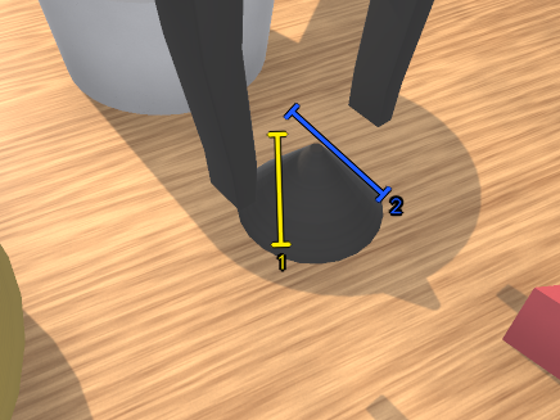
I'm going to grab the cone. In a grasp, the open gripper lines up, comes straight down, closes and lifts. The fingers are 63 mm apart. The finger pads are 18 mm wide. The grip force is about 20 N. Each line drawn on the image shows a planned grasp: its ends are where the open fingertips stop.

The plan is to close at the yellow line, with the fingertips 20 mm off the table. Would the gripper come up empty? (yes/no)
yes
